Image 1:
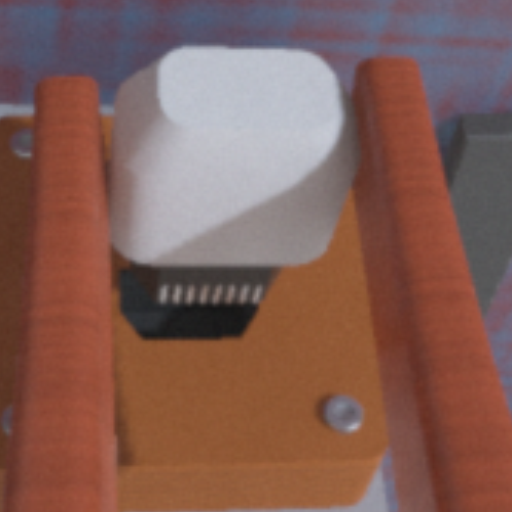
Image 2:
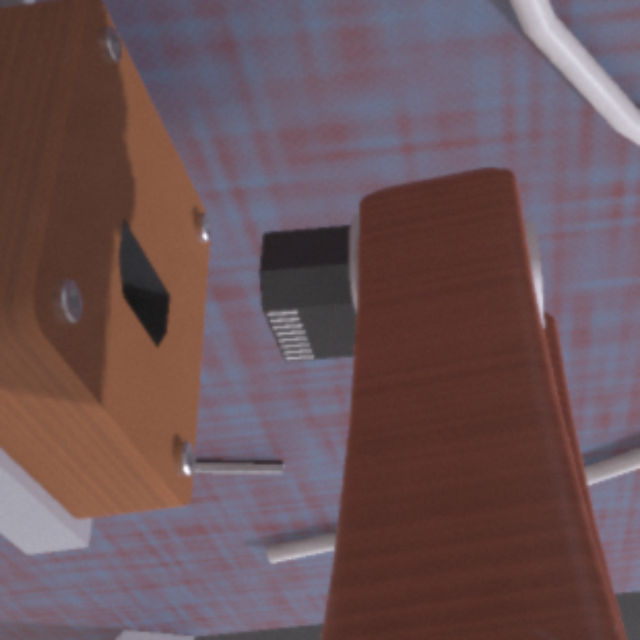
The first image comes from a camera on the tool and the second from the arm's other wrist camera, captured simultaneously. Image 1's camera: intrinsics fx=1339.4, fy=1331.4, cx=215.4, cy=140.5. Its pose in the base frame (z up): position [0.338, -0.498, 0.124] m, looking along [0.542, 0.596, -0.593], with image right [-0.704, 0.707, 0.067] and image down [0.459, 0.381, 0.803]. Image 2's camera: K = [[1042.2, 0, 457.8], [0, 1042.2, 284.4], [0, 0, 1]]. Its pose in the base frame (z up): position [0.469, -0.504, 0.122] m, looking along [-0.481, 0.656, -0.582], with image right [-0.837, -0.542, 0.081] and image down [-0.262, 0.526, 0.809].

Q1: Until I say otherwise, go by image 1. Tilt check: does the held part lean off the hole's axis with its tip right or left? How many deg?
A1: left, 2°
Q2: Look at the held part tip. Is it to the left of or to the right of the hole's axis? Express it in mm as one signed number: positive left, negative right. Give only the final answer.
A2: -1.1
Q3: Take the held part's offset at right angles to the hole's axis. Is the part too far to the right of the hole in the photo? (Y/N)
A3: Y
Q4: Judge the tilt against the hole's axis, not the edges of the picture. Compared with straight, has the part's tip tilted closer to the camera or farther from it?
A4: Farther from the camera.
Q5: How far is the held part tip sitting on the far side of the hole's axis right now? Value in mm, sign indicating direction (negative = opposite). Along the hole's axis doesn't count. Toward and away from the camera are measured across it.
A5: -4.7
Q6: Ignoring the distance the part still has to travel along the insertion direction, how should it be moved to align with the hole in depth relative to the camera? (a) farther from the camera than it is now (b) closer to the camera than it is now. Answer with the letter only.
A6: a
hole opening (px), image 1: (189, 303)
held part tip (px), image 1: (205, 264)
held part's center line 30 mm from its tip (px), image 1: (243, 106)
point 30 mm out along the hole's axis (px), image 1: (211, 160)
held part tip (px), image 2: (275, 304)
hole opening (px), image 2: (144, 290)
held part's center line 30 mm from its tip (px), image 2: (516, 284)
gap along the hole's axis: 17.1 mm
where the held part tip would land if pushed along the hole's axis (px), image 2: (141, 322)
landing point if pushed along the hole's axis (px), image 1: (193, 338)
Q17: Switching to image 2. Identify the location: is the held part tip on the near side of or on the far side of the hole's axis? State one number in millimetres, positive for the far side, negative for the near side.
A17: -2.8
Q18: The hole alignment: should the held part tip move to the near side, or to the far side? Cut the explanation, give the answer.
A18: far side
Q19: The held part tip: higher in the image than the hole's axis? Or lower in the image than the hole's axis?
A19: lower
